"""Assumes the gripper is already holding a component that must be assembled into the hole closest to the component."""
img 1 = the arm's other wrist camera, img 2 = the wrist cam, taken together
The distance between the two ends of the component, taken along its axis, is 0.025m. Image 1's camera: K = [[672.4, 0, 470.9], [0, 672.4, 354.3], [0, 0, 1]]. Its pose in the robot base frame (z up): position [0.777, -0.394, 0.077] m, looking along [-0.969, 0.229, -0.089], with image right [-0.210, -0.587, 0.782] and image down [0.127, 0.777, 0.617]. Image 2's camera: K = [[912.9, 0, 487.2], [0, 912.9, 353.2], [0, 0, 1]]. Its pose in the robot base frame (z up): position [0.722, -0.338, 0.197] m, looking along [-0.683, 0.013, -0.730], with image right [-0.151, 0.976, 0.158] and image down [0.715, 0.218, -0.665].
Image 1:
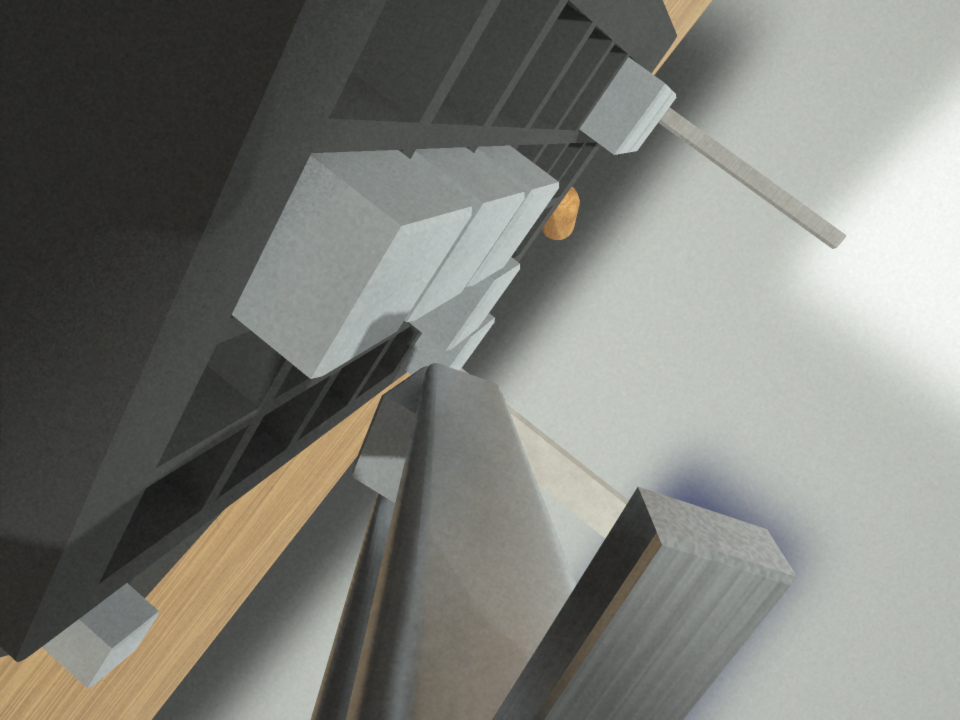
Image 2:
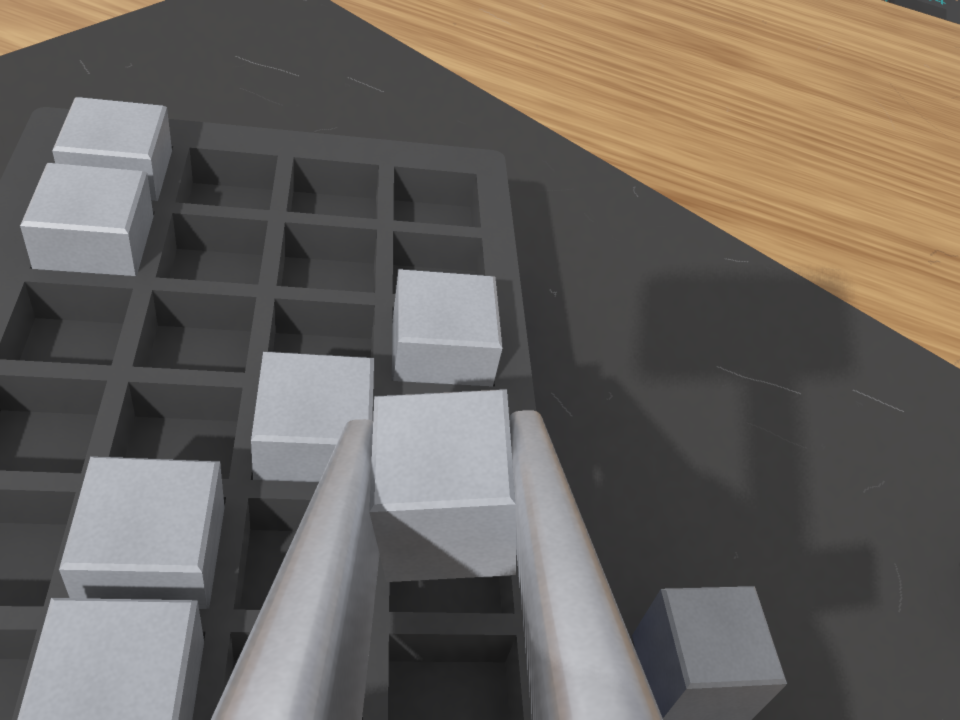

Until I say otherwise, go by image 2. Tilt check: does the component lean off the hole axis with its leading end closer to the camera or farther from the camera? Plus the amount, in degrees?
4 deg farther
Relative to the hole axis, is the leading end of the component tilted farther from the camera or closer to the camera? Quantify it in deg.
4 deg farther
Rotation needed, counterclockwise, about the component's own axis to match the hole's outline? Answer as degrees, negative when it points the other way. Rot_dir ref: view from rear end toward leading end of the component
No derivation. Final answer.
1
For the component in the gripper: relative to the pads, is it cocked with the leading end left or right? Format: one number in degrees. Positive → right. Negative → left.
0
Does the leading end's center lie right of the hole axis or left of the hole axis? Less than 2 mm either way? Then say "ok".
ok
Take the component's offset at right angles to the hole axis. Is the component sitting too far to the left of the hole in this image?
Yes
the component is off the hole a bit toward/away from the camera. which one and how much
toward, 0.8 mm
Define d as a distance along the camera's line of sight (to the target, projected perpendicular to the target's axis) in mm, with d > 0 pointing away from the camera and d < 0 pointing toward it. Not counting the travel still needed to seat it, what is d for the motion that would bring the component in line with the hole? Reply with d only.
0.8
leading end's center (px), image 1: (387, 417)
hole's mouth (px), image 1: (344, 388)
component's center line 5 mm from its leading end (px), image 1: (406, 428)
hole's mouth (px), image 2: (450, 556)
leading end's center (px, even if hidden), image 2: (450, 523)
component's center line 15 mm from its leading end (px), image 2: (445, 478)
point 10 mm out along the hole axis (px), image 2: (457, 528)
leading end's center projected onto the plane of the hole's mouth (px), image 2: (442, 558)
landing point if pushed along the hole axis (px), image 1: (346, 384)
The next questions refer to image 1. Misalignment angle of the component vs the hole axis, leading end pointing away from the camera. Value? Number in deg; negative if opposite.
7
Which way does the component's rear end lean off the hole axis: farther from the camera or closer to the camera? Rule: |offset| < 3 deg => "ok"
closer
